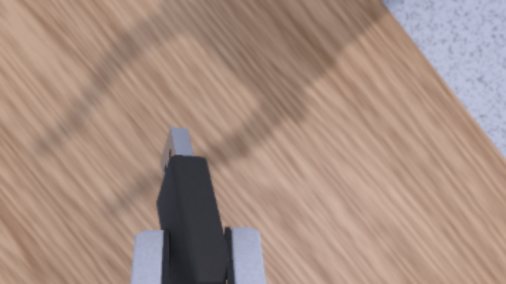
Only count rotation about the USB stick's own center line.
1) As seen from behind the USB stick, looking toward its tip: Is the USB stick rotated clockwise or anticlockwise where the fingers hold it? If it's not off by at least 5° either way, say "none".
Clockwise
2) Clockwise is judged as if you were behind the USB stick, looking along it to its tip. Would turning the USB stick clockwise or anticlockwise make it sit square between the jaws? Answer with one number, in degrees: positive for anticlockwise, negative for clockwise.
+16
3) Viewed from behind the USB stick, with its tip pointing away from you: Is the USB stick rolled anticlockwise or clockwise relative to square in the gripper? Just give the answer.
Clockwise
